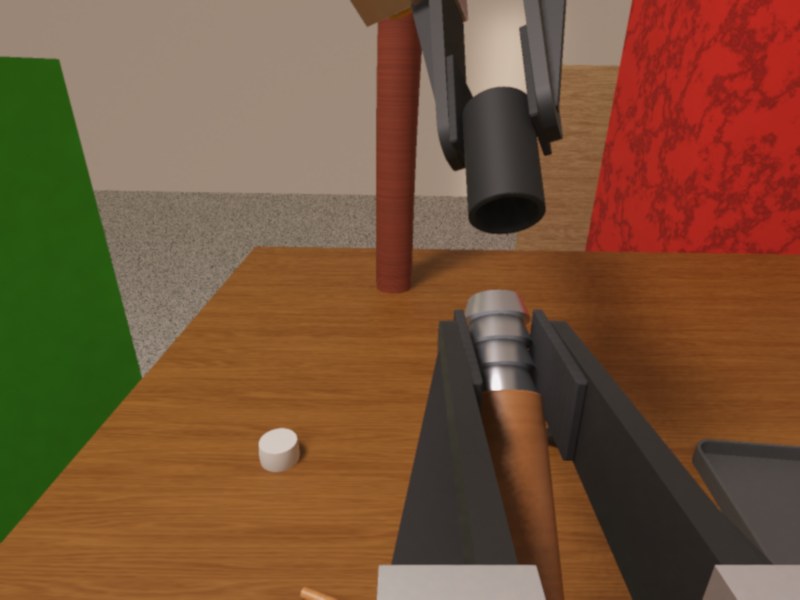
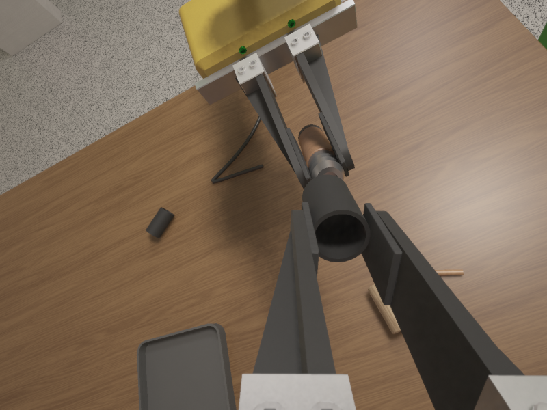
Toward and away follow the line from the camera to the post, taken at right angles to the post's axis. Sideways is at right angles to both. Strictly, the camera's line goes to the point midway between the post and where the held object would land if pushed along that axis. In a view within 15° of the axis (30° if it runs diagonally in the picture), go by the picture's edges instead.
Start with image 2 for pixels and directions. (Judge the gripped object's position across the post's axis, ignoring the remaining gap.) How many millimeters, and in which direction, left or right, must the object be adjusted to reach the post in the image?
5 mm, right

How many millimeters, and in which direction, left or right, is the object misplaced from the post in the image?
5 mm, left

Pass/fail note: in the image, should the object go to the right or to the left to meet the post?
To the right

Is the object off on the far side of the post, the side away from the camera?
No

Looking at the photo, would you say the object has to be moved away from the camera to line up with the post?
Yes

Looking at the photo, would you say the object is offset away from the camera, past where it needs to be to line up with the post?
No
